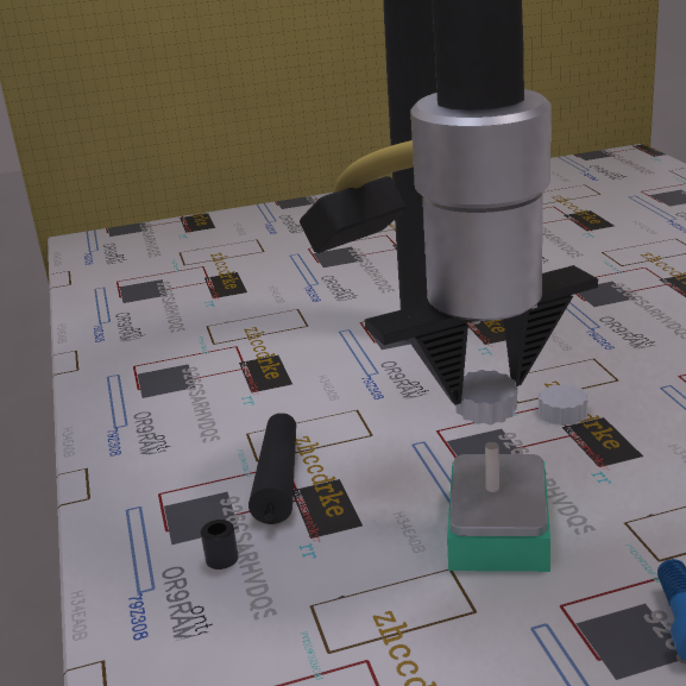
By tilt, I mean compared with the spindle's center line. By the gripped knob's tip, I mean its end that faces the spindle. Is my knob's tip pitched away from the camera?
Yes.

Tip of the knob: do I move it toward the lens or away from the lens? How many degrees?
Toward the lens, 4°

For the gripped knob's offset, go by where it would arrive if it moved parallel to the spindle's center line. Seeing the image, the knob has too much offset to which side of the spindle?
The left

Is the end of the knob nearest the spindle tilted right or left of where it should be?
left

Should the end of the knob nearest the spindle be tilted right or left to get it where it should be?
right
